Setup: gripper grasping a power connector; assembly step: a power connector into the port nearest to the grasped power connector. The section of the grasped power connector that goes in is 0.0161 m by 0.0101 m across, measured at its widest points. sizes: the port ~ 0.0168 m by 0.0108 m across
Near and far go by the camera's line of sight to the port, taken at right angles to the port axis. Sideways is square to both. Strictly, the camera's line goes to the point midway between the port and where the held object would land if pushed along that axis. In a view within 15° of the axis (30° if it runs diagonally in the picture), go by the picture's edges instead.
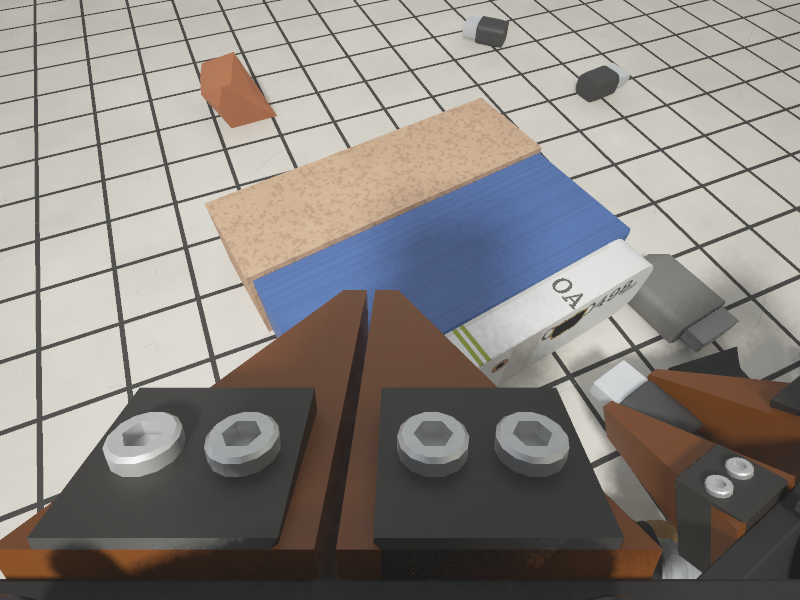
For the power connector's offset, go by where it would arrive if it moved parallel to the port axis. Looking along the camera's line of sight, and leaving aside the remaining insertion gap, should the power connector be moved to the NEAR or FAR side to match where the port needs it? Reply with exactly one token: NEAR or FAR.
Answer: FAR
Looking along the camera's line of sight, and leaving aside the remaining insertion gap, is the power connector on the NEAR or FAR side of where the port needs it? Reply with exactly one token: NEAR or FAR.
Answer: NEAR
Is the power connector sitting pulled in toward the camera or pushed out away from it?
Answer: Pulled in toward the camera, 10.2 mm.
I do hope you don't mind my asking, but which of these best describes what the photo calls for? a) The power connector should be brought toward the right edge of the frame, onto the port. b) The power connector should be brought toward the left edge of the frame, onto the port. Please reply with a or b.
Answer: a
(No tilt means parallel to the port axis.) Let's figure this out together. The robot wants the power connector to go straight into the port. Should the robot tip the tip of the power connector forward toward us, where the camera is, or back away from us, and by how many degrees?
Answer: Forward toward us, 5 degrees.
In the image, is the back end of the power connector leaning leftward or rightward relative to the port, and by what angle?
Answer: Rightward, 6°
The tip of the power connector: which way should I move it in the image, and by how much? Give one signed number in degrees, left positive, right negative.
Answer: -6°
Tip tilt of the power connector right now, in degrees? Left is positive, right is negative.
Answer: +6°
